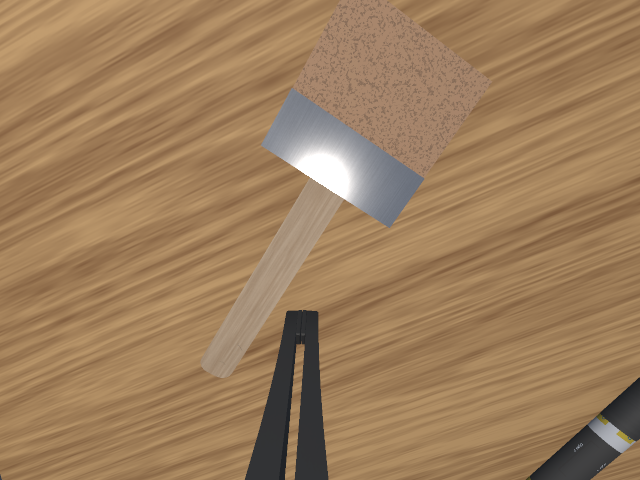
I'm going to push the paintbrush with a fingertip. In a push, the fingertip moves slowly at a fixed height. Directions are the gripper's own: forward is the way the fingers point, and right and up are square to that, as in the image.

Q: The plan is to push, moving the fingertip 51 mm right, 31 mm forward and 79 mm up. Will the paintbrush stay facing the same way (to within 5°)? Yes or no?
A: No

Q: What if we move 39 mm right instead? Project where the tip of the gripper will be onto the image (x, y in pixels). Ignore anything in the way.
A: [378, 316]

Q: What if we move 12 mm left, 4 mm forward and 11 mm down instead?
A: [282, 321]
